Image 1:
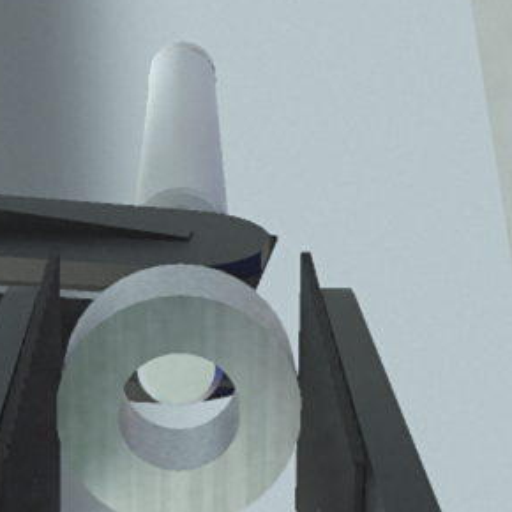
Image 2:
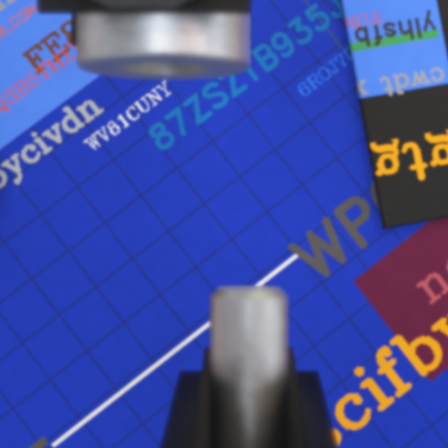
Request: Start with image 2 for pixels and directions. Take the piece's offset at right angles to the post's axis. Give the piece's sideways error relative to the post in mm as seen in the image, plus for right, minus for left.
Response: -9.0 mm
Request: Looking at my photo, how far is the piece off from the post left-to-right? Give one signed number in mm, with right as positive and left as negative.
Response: -9.0 mm
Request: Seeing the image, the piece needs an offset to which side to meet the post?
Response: The right
